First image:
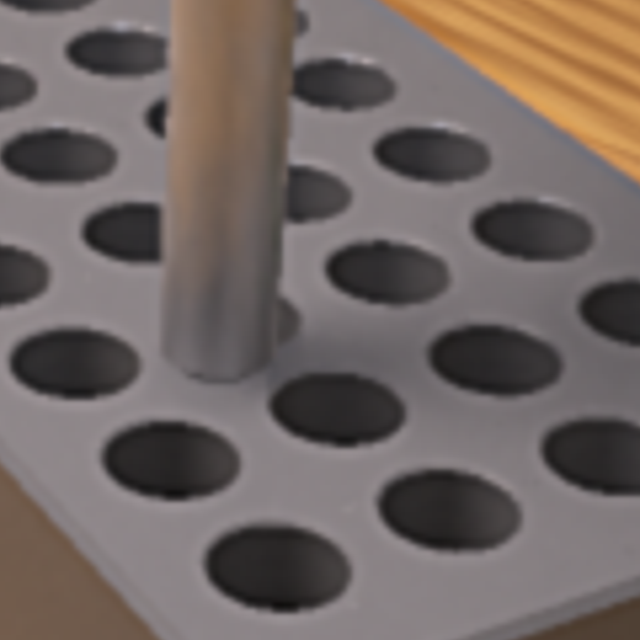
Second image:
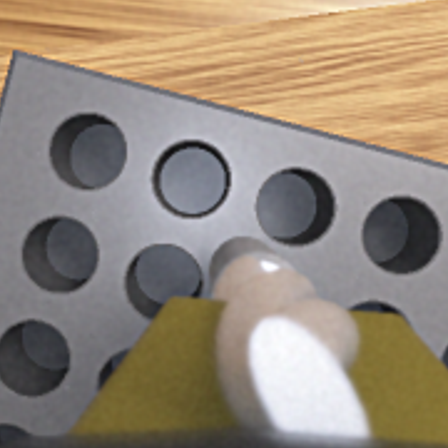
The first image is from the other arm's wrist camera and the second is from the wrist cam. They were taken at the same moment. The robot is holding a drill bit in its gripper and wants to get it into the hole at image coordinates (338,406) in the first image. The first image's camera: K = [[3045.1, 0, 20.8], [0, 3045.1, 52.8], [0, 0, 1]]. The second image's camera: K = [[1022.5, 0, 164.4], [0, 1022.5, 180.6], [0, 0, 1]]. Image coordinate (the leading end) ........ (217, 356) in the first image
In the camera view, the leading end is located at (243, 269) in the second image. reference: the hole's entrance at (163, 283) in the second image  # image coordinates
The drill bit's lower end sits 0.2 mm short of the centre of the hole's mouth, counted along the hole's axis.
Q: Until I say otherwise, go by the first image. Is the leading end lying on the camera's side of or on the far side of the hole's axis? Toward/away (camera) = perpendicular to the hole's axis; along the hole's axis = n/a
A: Far side
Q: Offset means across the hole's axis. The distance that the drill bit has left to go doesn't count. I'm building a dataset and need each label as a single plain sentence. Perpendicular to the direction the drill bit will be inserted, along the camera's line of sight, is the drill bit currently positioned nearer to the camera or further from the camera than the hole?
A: It is positioned further from the camera.
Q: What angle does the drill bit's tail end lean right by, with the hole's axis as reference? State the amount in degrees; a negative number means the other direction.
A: 0.0
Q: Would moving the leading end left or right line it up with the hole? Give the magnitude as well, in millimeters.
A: Right, 11.7 mm
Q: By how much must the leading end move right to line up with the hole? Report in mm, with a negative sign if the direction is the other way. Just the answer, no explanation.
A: 11.7
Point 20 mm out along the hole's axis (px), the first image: (350, 222)
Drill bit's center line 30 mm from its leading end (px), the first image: (230, 80)
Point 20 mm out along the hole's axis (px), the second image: (157, 295)
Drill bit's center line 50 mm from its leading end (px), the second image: (260, 302)
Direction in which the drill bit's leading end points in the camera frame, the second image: [0.04, 0.01, 1.00]
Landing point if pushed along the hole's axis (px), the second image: (243, 269)
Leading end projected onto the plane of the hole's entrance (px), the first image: (217, 357)
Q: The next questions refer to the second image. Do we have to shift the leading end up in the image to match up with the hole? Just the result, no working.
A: No
